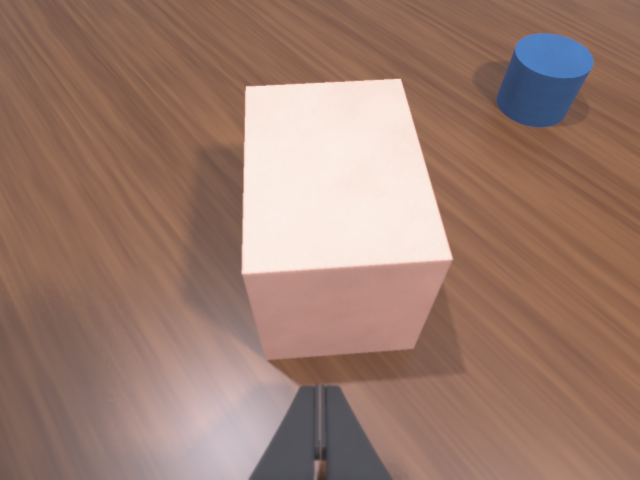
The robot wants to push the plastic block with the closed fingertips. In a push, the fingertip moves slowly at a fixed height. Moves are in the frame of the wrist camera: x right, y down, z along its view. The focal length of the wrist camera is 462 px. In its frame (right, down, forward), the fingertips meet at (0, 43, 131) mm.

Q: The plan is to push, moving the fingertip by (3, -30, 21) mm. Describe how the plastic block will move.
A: It slides along with almost no turn.

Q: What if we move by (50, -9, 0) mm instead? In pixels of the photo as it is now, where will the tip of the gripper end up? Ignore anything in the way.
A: (498, 360)

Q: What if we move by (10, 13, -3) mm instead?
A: (356, 442)

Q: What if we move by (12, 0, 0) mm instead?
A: (362, 391)

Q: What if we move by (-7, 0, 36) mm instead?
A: (301, 358)
